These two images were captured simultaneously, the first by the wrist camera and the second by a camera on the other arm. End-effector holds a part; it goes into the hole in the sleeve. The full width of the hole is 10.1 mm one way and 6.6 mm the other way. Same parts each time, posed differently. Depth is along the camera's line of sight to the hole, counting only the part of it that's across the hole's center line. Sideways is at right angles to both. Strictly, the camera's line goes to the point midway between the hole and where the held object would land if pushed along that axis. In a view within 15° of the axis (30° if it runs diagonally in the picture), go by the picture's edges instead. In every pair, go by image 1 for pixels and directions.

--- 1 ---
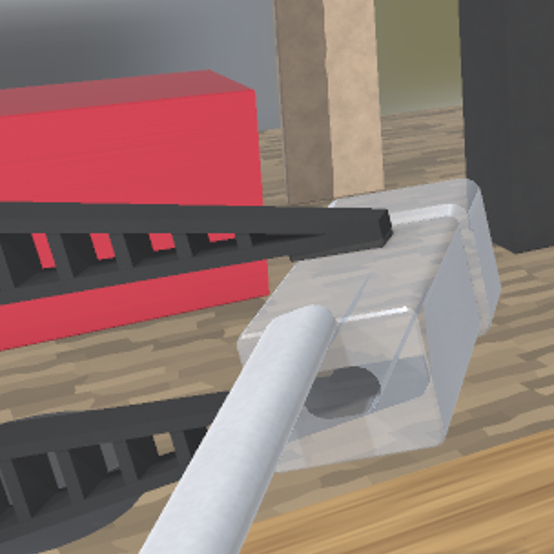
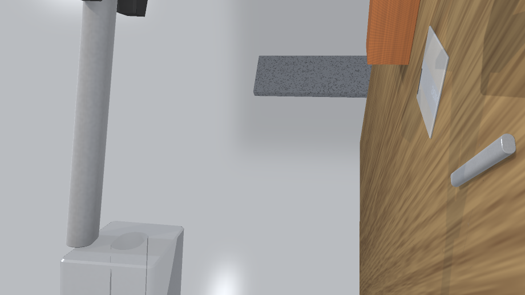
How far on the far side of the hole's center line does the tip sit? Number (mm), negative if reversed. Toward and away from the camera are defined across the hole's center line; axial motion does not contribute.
-5
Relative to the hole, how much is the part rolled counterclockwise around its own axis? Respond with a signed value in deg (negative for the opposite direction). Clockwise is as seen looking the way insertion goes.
11
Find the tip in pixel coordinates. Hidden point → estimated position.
(301, 329)
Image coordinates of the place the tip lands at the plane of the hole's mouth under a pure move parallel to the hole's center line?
(302, 327)

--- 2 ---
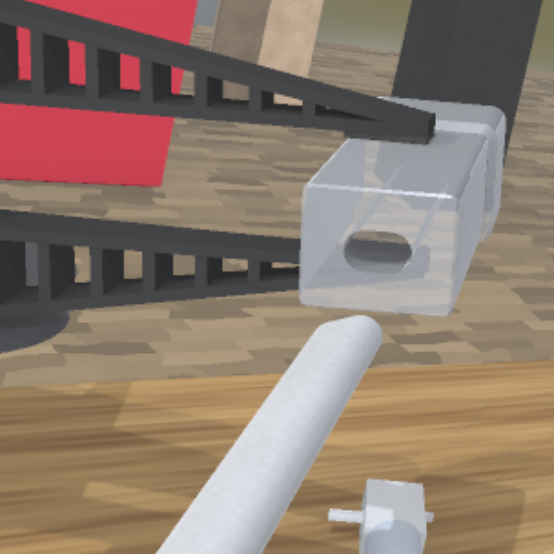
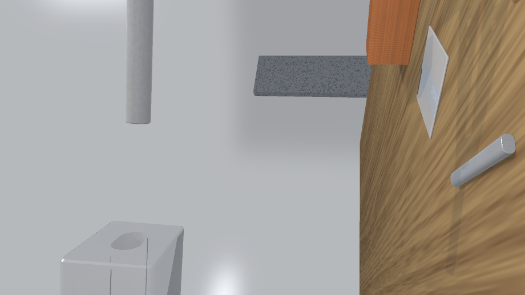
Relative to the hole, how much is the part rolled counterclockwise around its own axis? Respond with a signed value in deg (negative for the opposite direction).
20
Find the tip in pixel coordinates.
(348, 337)
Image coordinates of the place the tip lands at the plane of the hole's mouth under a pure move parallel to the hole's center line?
(395, 253)
